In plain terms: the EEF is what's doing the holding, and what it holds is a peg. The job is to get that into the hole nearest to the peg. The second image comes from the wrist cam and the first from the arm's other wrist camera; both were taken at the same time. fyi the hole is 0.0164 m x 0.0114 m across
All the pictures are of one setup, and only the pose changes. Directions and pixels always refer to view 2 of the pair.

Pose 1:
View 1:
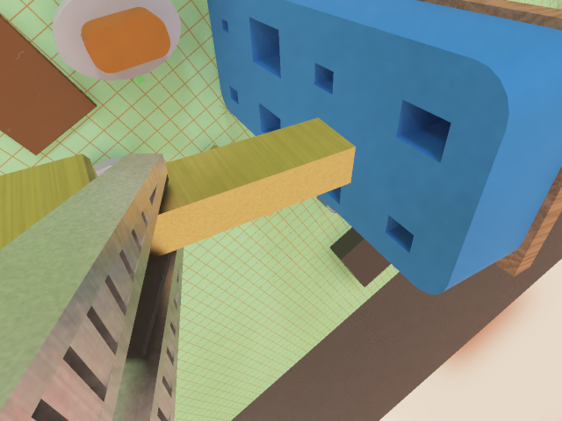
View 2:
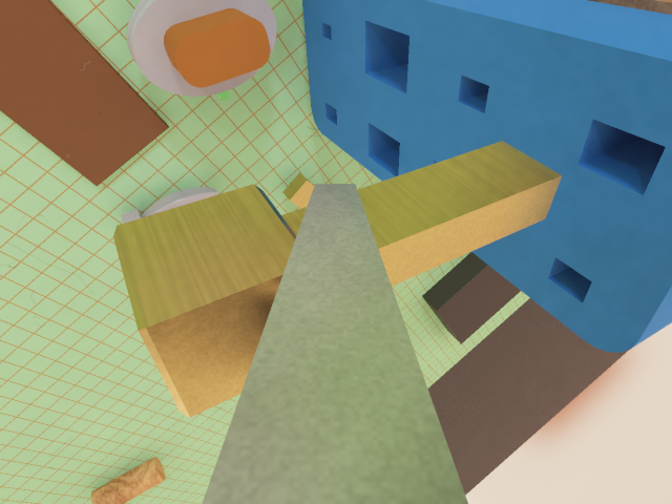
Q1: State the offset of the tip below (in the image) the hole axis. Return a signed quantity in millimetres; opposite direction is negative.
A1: -3
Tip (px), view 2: (523, 179)
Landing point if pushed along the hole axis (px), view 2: (608, 146)
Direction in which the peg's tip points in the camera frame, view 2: [0.88, -0.33, 0.35]
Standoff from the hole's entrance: 26 mm

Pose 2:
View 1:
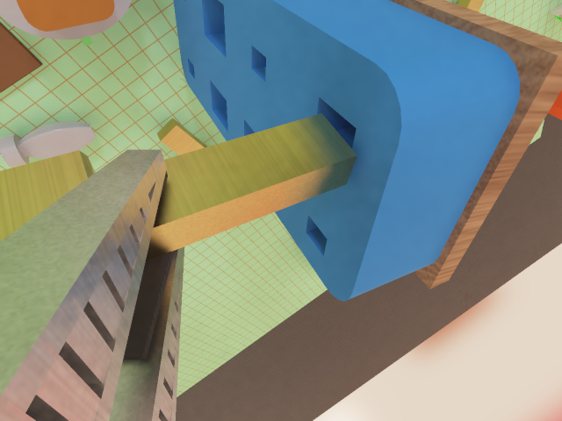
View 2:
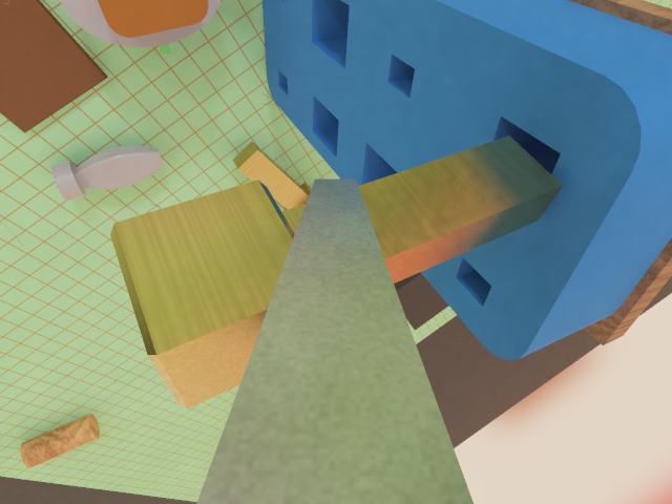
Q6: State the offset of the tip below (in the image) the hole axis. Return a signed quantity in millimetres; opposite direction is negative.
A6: +4
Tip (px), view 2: (523, 178)
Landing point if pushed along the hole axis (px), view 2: (531, 176)
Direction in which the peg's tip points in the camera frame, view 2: [0.88, -0.33, 0.35]
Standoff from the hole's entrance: 2 mm

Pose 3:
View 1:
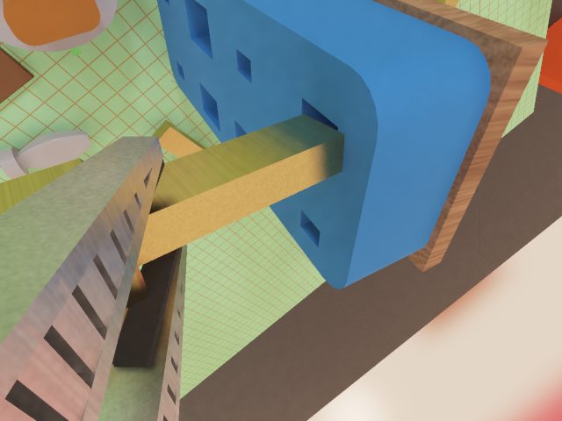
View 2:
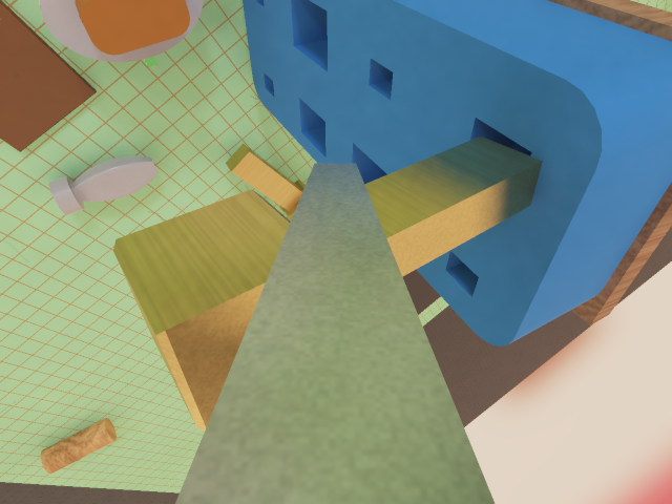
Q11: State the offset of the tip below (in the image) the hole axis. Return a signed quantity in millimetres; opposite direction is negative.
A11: +3
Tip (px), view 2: (505, 170)
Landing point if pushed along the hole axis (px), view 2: (509, 168)
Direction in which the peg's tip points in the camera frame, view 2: [0.81, -0.39, 0.43]
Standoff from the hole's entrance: 1 mm

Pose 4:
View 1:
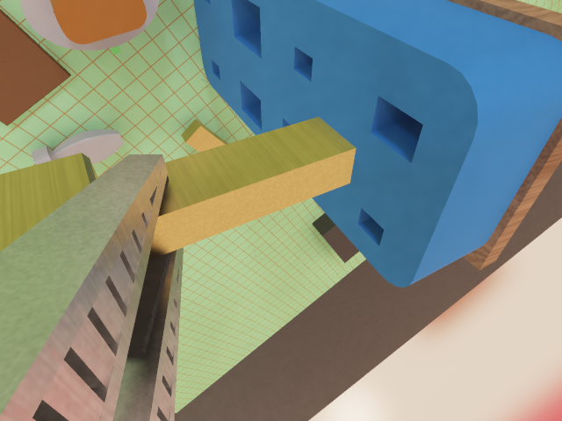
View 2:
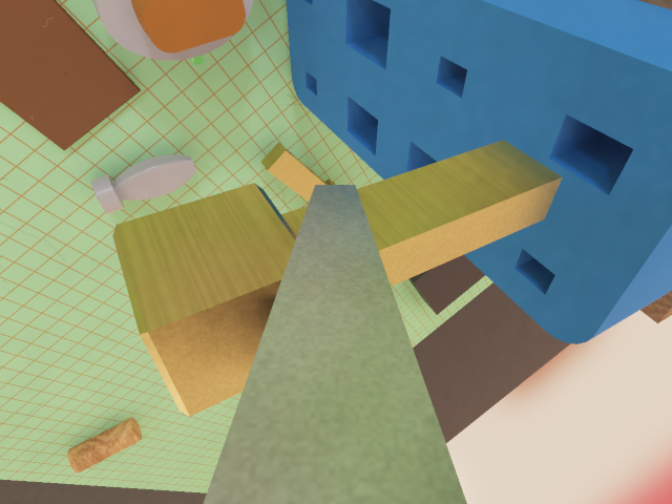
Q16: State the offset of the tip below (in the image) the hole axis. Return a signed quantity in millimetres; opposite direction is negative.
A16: 0
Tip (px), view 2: (523, 178)
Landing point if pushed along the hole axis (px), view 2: (587, 154)
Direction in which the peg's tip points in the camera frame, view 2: [0.88, -0.33, 0.35]
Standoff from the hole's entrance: 19 mm
